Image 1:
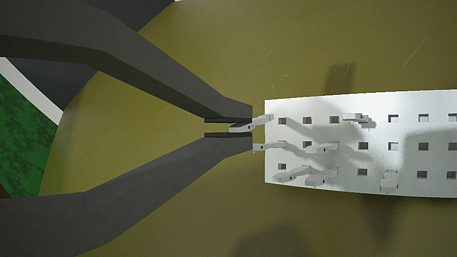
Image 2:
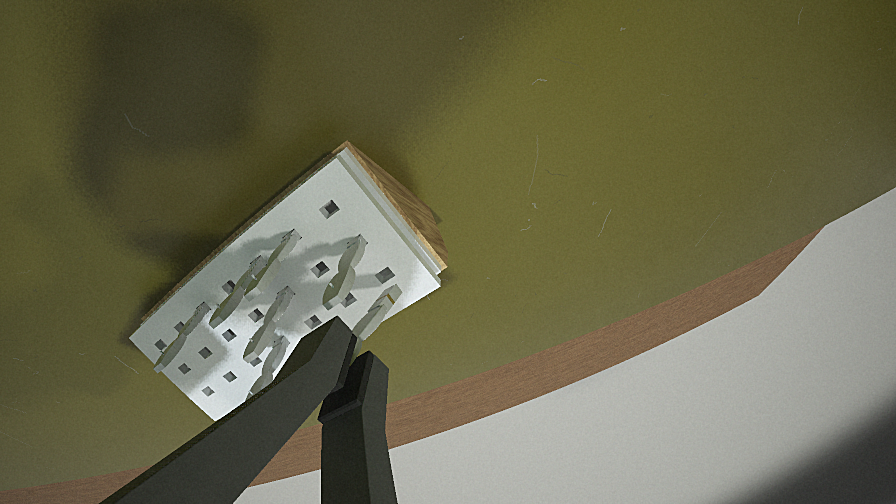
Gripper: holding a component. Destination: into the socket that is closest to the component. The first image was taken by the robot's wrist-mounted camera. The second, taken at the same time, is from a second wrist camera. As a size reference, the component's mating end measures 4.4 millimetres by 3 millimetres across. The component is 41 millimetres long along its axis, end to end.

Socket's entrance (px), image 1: (282, 121)
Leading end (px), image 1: (270, 116)
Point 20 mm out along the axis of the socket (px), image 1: (262, 120)
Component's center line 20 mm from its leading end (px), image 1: (255, 122)
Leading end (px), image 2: (393, 290)
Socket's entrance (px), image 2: (384, 275)
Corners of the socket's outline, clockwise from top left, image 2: (374, 275), (387, 266), (395, 275), (382, 284)
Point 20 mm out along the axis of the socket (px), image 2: (375, 312)
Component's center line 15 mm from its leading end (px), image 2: (372, 318)
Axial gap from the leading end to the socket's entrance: 8.4 mm
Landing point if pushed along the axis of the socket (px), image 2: (396, 276)
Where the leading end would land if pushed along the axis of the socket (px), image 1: (277, 117)

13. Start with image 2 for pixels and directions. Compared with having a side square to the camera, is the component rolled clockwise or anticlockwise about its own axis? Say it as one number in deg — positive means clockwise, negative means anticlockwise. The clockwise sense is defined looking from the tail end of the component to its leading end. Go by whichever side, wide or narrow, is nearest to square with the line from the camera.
20

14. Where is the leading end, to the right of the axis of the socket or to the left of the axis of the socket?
Right

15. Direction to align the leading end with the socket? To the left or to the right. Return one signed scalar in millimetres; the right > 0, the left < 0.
-3.4

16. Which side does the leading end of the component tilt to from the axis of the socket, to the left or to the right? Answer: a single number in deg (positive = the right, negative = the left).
15

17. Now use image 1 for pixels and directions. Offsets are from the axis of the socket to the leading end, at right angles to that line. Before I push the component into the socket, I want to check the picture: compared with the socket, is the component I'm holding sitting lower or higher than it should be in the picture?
higher

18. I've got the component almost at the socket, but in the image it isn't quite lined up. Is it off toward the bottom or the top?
top
